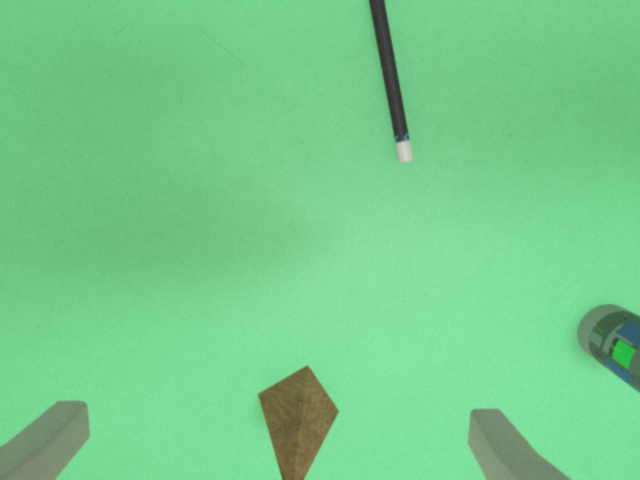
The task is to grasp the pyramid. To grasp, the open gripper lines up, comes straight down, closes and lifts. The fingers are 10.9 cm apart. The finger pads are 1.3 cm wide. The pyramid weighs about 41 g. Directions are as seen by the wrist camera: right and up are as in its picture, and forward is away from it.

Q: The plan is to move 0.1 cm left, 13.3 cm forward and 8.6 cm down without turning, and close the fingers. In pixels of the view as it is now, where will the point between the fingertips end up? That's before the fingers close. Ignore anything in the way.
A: (298, 479)

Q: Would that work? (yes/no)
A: yes

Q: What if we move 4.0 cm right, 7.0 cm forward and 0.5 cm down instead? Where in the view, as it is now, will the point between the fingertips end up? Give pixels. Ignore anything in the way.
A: (383, 370)

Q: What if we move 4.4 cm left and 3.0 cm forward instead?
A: (162, 389)
